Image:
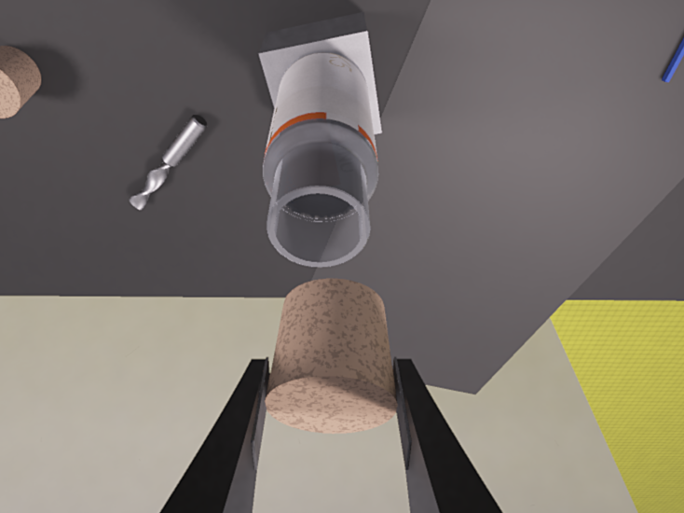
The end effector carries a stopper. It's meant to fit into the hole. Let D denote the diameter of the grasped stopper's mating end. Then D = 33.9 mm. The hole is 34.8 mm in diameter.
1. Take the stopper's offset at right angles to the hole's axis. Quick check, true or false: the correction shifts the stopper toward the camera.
False
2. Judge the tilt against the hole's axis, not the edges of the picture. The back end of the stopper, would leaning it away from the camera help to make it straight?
No
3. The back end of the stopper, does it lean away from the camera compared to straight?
Yes
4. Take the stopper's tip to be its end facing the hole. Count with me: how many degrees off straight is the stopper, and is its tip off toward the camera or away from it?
7 degrees, toward the camera.
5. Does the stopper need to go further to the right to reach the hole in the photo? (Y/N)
N
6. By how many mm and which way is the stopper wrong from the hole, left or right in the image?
5.8 mm right
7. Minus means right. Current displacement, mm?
-5.8 mm
